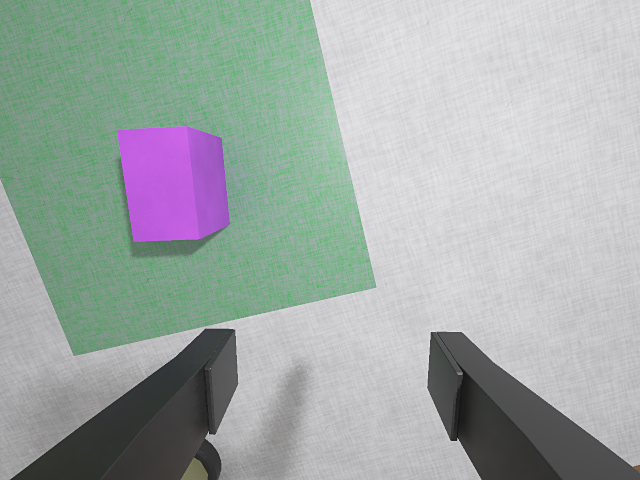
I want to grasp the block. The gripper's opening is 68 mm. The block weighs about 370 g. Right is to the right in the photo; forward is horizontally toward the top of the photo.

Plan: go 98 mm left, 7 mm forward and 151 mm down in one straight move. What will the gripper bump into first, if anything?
Nothing
